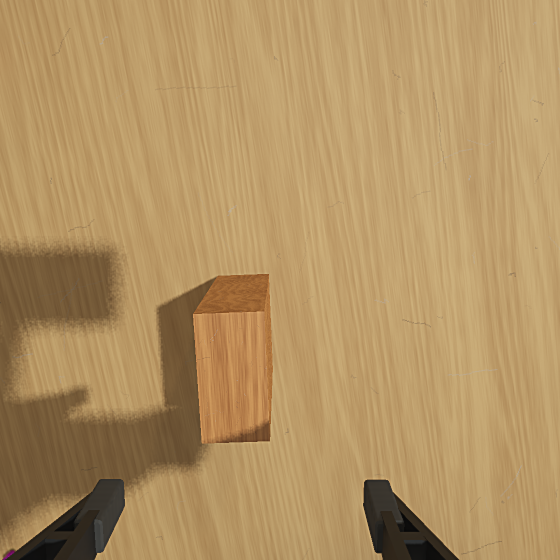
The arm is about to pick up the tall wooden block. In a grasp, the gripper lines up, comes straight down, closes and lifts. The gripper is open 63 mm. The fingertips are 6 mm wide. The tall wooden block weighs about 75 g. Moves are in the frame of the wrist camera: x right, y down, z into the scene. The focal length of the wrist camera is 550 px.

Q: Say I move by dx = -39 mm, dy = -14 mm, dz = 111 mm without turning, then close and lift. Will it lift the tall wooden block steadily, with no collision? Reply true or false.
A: false

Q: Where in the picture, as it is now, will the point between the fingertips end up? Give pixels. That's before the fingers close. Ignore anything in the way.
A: (176, 370)
